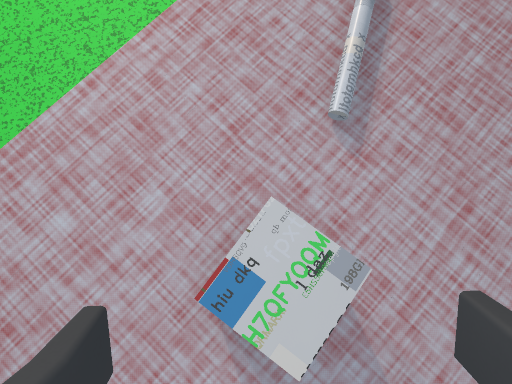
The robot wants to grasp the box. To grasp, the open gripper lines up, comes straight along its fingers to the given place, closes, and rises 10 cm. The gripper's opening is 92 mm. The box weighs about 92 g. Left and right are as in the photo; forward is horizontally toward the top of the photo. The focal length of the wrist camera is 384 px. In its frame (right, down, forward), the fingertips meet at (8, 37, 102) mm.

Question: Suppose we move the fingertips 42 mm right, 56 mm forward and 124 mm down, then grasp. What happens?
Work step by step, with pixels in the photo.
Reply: Open fingertips: (257, 215) and (405, 210)
Their height above the table: 55 mm
Way in: a finger hits the box at (250, 250).
Answer: A finger hits the box on the way in.

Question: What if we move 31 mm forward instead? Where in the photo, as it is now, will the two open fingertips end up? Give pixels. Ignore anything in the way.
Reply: (120, 222) and (442, 211)
